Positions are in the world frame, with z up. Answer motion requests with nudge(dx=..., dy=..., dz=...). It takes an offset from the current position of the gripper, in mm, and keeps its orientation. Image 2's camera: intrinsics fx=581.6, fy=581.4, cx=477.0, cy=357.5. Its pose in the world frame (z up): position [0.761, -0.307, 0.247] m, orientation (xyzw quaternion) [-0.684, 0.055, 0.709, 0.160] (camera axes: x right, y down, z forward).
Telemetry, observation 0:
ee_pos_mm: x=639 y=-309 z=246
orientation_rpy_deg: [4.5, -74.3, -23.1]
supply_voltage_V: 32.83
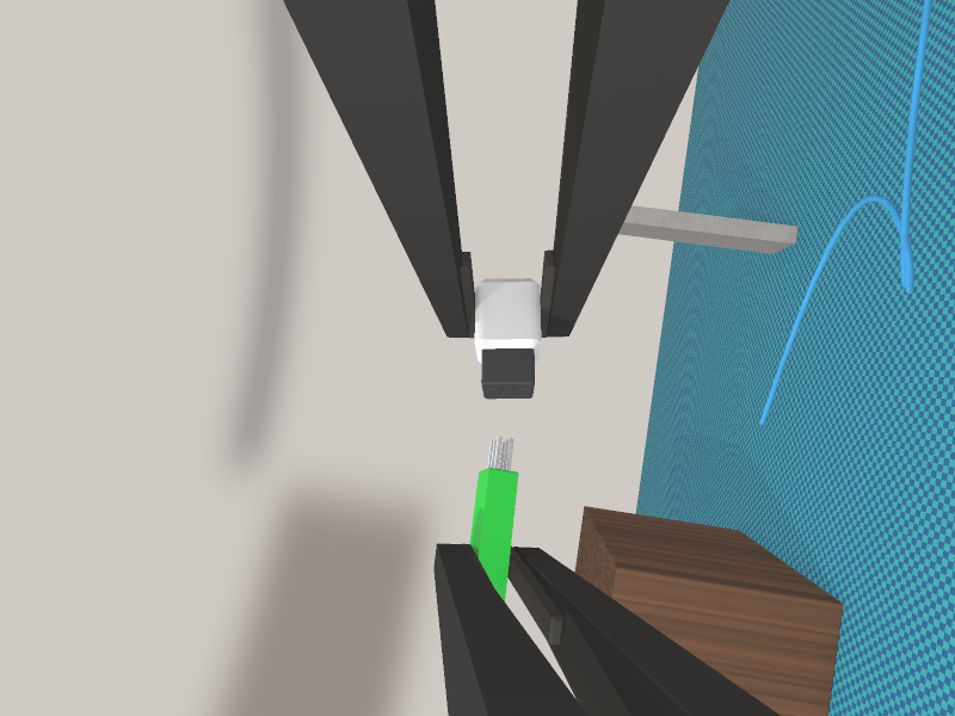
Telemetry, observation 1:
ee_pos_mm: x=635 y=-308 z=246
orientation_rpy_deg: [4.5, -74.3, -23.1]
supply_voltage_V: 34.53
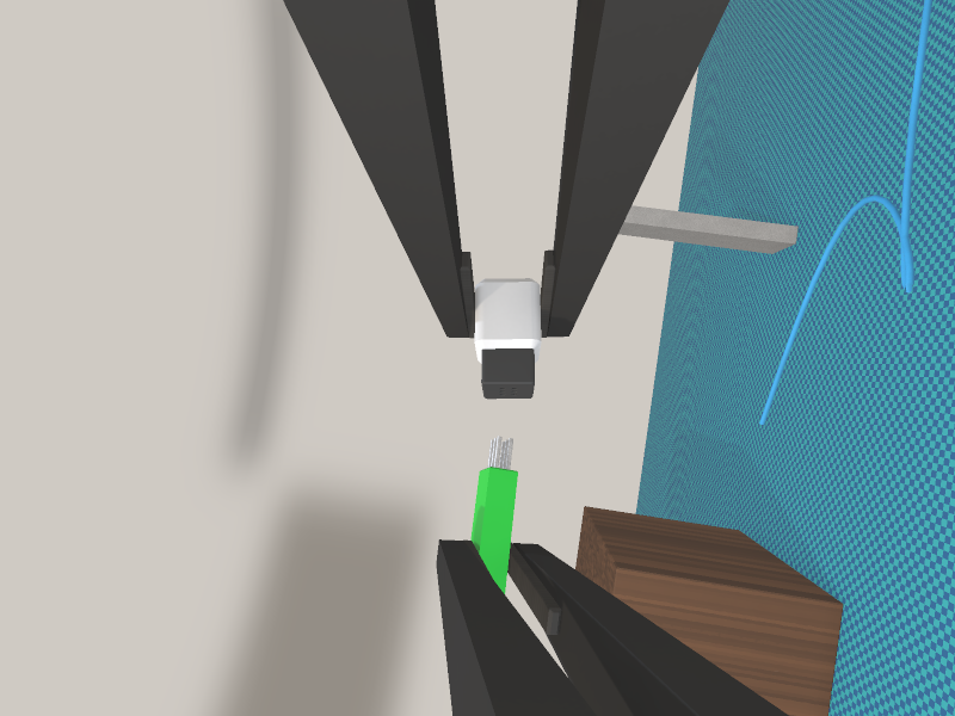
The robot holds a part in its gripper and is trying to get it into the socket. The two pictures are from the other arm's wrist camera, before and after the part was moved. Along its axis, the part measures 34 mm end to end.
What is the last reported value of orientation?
[4.5, -74.3, -23.1]
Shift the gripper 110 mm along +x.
nudge(dx=110, dy=0, dz=0)
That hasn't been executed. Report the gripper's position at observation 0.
x=639 y=-309 z=246
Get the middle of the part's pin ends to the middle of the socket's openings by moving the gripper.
nudge(dx=0, dy=10, dz=0)
